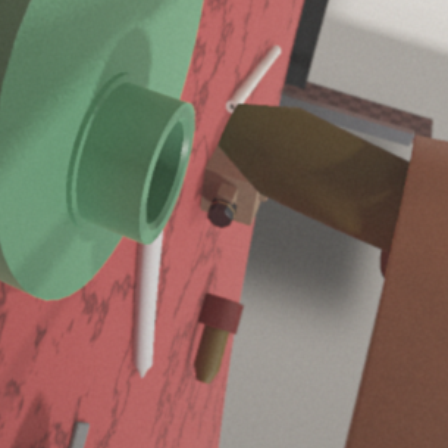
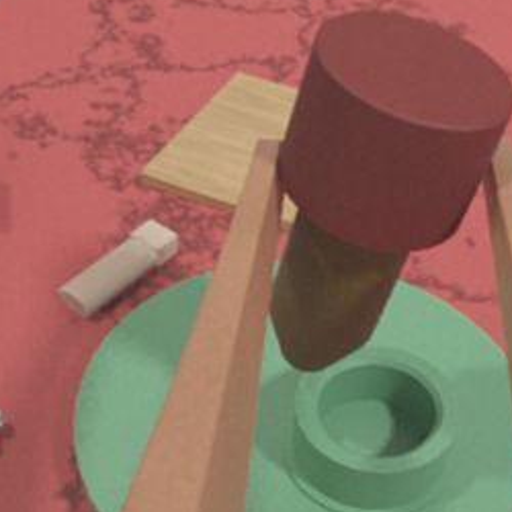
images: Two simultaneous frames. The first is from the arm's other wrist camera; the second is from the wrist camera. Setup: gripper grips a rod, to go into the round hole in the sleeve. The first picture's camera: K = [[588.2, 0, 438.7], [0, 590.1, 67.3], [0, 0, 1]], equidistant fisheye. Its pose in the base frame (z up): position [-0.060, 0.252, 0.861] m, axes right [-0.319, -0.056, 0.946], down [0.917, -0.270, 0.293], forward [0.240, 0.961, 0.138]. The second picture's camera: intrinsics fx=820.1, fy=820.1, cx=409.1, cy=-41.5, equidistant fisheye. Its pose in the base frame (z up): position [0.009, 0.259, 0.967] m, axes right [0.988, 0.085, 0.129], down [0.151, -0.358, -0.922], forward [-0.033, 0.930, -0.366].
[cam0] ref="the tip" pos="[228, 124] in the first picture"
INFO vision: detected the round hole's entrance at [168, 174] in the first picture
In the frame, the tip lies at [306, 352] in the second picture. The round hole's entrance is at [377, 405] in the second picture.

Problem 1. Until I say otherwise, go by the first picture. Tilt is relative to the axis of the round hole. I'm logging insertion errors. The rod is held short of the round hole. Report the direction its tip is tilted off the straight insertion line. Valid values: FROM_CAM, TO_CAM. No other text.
TO_CAM
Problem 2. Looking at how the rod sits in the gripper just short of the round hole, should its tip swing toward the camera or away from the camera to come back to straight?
Its tip should swing 6° away from the camera.
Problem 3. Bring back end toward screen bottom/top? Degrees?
Toward screen top, 9°
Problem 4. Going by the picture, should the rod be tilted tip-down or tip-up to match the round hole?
tip-down
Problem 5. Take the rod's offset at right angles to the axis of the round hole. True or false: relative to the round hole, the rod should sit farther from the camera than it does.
True
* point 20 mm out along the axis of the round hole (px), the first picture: [249, 201]
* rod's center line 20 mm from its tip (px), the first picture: [309, 164]
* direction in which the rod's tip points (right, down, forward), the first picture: [-0.87, -0.45, -0.20]
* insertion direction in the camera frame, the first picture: [-0.95, -0.29, -0.14]
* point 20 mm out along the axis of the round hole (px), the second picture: [388, 344]
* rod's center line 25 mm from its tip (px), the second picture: [338, 269]
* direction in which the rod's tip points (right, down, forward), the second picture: [-0.31, 0.88, 0.35]
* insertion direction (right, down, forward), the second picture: [-0.13, 0.92, 0.37]
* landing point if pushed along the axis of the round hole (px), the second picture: [303, 385]
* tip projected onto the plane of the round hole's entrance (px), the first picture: [182, 108]
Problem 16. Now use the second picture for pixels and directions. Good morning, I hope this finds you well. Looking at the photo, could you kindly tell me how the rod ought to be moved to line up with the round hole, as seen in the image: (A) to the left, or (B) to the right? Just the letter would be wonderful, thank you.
B
